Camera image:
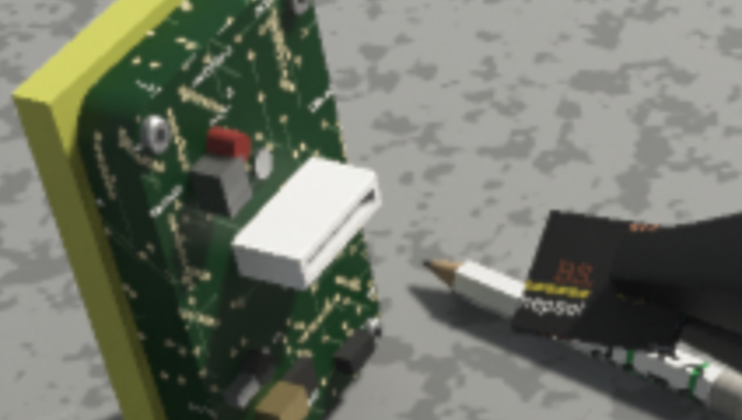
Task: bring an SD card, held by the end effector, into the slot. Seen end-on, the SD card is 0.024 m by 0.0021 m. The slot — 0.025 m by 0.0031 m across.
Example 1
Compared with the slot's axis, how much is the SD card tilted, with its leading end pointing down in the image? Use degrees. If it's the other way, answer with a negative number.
4
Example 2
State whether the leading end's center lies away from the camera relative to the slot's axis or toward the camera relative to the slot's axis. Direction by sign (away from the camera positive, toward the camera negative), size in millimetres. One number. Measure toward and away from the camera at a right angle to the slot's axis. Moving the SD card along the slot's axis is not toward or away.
-2
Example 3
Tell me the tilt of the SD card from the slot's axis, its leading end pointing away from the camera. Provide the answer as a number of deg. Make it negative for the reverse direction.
4
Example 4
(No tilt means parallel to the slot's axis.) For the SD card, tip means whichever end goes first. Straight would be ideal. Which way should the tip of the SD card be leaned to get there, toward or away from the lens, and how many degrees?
Toward the lens, 4°
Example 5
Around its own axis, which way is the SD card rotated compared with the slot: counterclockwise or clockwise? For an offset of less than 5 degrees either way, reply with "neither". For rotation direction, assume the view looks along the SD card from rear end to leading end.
Counterclockwise
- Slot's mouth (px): (342, 230)
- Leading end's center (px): (531, 270)
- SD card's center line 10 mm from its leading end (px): (581, 277)
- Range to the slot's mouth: 43.6 cm
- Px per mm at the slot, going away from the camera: 2.8
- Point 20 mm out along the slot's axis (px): (438, 252)
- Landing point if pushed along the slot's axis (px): (337, 225)
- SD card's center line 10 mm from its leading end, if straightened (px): (582, 282)
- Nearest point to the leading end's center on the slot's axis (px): (535, 275)
